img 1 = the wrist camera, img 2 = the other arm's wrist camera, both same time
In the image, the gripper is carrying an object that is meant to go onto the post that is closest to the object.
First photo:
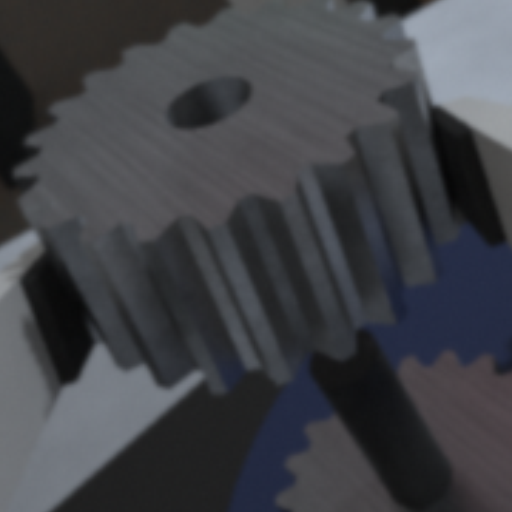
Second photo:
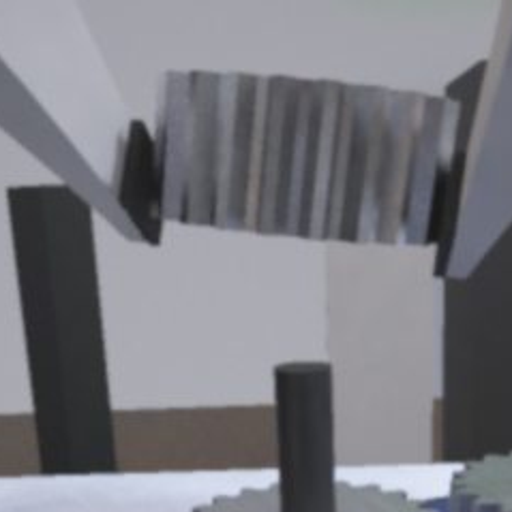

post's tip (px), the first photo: [343, 356]
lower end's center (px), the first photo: [266, 243]
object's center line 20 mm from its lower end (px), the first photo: [218, 126]
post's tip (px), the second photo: [302, 366]
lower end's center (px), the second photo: [294, 227]
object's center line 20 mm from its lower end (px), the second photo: [306, 113]
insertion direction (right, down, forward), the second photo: [0.05, 0.95, 0.31]
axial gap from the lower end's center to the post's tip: 26.3 mm
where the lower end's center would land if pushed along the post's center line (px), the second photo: [299, 367]
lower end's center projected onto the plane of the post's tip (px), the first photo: [342, 364]
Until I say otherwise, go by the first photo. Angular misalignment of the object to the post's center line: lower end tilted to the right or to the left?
left
